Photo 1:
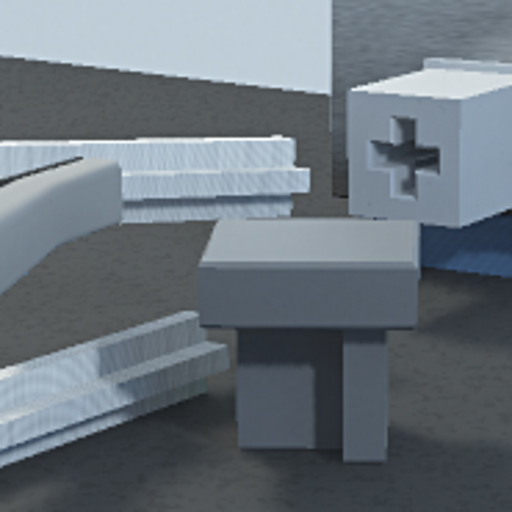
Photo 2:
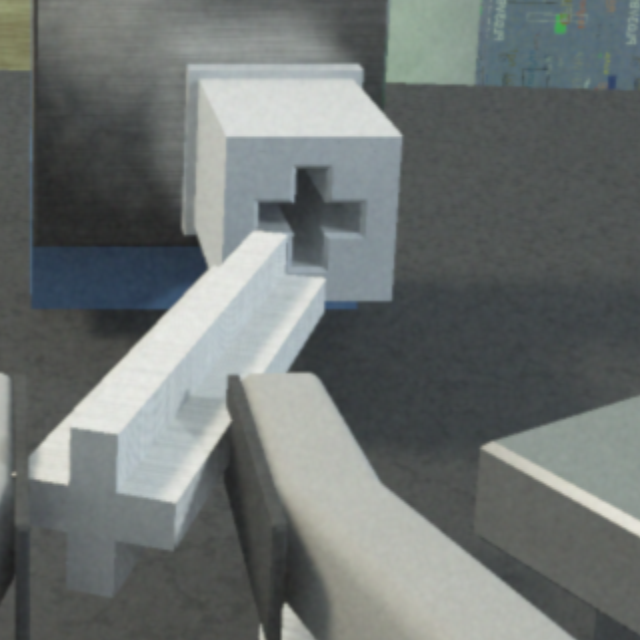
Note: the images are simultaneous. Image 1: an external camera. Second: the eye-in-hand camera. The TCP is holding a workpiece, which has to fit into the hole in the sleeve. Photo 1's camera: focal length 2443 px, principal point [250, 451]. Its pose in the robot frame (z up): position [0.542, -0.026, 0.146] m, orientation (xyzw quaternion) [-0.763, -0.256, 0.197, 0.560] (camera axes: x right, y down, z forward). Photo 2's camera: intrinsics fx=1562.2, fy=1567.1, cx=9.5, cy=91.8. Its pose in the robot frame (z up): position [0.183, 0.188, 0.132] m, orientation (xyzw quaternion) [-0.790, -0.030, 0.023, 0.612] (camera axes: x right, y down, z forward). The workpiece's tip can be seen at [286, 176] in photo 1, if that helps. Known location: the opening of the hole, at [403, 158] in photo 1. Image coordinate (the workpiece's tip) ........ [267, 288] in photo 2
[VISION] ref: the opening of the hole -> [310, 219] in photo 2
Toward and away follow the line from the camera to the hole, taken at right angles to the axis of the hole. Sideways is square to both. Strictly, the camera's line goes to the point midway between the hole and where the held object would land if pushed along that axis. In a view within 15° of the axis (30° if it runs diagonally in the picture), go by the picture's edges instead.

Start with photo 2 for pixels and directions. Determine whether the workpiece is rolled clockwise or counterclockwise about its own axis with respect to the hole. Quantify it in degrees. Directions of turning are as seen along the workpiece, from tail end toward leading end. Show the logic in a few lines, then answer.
Across its leading end, its midline runs from [212, 281] to [324, 294]
Matched to the hole, that would run from [212, 281] to [324, 294]
So it's rolled about 0°
Answer: 0°
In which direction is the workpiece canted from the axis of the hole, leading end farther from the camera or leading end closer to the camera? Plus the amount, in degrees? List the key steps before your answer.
Leading end at [267, 288]
50 mm back along its center line: [188, 389]
If it were straight, that would be at [331, 435]
The difference has a component of 89.3 px closer to the camera
At about 7.26 px/mm, that's 89.3 / 7.26 = 12.3 mm
Its tail end leans asin(12.3 / 50) = 14° that way, so its leading end points farther from the camera
Answer: Farther, 14°
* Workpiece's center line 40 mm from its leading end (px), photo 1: [141, 181]
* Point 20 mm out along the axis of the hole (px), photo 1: [360, 171]
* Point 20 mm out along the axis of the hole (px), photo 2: [332, 259]
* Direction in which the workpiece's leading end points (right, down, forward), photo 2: [0.35, -0.14, 0.92]
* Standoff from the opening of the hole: 32.1 mm
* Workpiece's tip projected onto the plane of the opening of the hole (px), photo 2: [238, 221]
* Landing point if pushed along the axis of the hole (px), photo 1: [357, 154]
